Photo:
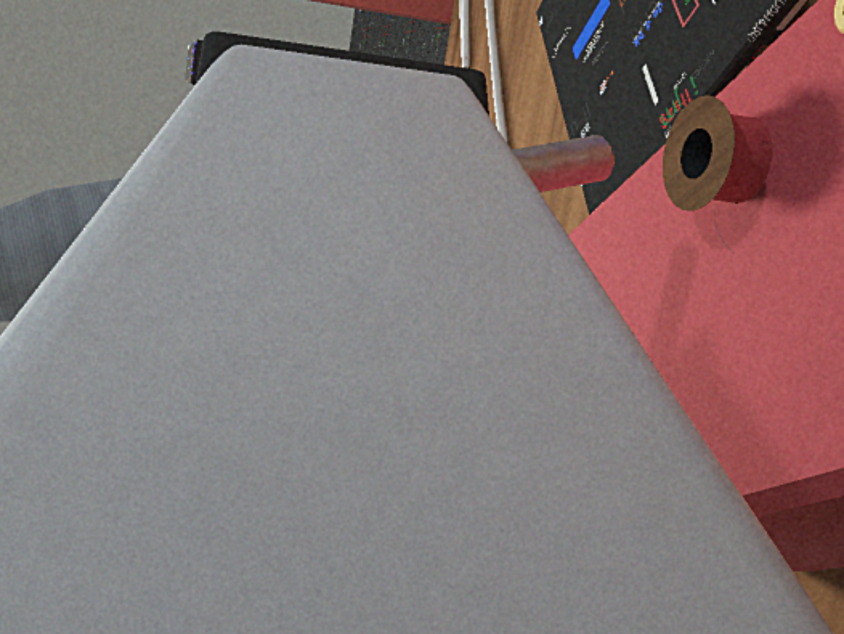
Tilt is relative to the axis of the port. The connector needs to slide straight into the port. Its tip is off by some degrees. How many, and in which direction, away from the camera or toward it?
9 degrees, away from the camera.
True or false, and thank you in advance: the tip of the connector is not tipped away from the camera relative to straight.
False
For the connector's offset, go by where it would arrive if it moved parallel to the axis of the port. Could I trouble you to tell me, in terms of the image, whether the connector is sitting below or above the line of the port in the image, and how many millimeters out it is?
Below, 1.4 mm
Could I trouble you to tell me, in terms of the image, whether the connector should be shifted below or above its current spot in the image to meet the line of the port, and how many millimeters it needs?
Above, 1.4 mm
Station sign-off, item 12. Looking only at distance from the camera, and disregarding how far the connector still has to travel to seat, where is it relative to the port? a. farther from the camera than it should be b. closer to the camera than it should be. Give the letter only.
a
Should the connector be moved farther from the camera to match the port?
No
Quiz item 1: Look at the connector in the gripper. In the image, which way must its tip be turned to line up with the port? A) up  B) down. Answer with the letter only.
B
